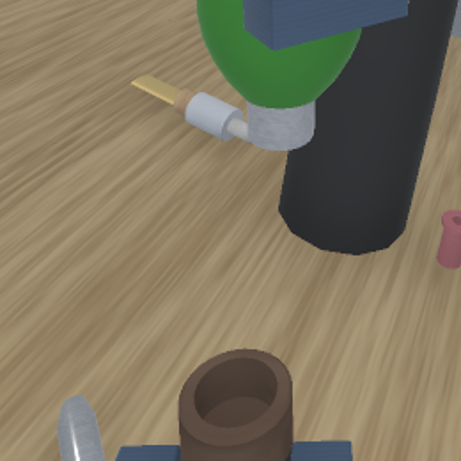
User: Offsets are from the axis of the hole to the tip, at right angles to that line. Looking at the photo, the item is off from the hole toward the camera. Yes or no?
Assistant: No
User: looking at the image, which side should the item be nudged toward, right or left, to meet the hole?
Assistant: left
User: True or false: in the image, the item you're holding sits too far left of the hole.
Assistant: False
